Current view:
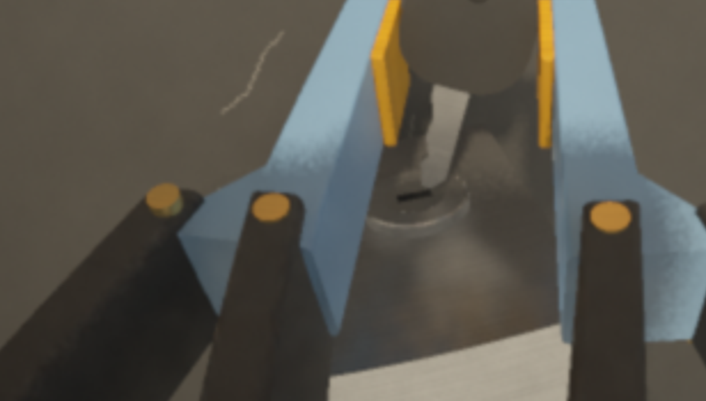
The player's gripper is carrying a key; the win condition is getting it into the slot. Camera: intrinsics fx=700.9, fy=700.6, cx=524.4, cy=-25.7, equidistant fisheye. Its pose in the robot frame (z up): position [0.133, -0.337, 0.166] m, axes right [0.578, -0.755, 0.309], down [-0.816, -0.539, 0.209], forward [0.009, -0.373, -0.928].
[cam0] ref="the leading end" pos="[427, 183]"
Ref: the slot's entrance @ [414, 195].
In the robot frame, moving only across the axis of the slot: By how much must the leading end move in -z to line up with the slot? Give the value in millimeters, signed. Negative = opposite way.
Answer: 0.6

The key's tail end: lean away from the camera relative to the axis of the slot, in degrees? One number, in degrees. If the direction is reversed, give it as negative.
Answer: -7

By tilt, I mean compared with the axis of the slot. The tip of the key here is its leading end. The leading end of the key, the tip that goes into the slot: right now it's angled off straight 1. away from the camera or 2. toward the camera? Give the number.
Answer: 1

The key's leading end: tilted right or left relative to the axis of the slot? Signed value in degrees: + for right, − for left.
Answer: -19

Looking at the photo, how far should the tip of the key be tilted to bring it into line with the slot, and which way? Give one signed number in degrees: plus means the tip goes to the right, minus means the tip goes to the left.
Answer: 19°

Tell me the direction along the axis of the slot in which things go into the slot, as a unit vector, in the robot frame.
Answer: [-0.74, -0.67, 0.00]

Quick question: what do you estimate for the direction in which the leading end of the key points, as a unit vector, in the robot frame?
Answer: [-0.91, -0.40, -0.14]

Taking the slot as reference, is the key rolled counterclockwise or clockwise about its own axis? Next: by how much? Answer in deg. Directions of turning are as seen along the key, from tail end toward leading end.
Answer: Hard to tell from this view: somewhere between 43° clockwise and 11° clockwise. I'd look again from closer, or from another side.

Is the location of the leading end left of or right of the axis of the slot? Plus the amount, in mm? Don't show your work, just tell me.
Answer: Right, 2.9 mm

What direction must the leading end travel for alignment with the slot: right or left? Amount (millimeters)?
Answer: Left, 2.9 mm
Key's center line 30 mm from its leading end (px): [461, 52]
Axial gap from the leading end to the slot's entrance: 2.6 mm
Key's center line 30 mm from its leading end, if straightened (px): [406, 44]
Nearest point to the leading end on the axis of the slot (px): [412, 185]
